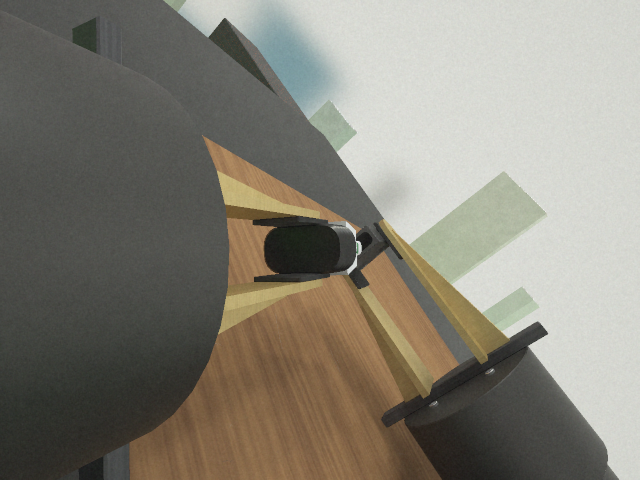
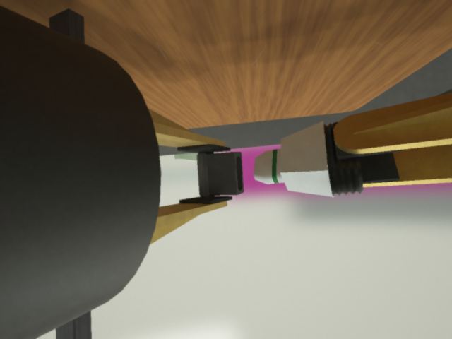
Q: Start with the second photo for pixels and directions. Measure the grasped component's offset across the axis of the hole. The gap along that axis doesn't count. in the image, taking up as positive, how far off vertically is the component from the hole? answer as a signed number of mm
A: +2 mm
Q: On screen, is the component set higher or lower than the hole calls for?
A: higher
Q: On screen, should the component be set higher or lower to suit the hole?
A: lower
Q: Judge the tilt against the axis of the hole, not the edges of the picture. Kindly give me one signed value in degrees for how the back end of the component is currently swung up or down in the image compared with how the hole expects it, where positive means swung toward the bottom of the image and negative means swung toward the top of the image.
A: -5°
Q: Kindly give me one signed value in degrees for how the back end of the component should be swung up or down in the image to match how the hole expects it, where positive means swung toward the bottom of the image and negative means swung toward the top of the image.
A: +5°
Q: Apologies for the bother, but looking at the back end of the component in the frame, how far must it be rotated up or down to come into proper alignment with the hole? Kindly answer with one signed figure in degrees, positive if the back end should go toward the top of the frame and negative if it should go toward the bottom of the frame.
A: -5°
